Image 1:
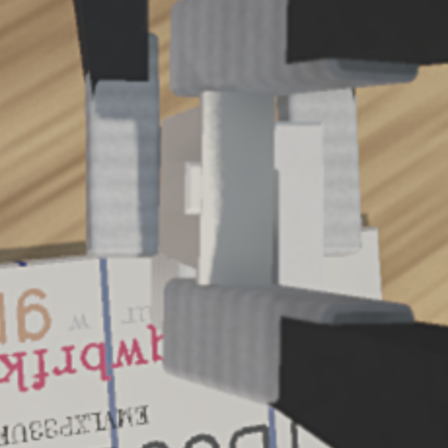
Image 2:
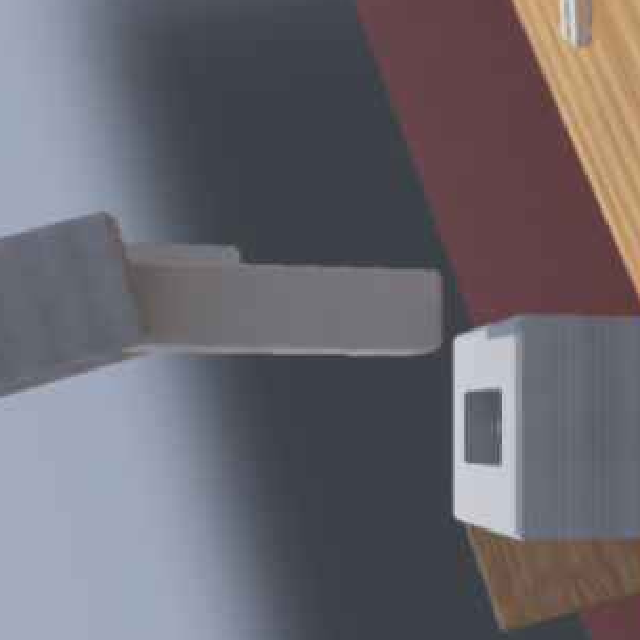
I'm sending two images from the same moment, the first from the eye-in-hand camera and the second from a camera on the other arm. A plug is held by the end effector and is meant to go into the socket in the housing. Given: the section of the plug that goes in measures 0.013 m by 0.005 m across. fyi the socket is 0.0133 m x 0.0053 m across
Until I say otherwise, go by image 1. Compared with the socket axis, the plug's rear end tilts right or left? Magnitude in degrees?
0°
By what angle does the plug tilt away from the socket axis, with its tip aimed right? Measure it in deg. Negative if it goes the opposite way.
0
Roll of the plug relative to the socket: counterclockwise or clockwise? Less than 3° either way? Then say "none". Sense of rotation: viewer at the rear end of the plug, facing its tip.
none
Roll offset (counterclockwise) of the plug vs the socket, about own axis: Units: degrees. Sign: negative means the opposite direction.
-1
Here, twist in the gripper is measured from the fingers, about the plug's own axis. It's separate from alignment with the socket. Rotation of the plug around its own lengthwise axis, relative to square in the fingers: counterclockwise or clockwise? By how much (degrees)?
0°
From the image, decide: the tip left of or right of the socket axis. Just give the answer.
left
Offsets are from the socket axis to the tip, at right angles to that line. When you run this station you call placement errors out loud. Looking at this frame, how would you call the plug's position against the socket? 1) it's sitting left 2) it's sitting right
1
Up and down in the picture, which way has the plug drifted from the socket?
Up
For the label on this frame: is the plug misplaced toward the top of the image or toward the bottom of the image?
Top
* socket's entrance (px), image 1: (253, 234)
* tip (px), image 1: (185, 187)
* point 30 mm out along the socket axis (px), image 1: (329, 249)
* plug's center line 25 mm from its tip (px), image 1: (233, 188)
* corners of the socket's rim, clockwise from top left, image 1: (226, 166), (279, 166), (279, 302), (226, 302)
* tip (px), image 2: (425, 315)
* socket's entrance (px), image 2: (481, 427)
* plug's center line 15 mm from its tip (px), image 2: (190, 310)
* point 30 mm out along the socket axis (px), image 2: (25, 427)
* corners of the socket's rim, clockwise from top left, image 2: (463, 391), (501, 386), (501, 467), (463, 463)
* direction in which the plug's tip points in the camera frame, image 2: [0.96, 0.00, 0.28]
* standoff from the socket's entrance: 5 mm
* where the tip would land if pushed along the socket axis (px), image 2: (495, 316)
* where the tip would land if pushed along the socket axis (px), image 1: (178, 186)
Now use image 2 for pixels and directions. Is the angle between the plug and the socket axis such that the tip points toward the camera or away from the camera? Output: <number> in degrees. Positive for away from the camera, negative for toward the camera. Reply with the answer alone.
0
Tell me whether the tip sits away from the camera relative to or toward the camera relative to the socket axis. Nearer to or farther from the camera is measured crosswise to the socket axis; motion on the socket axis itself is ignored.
toward
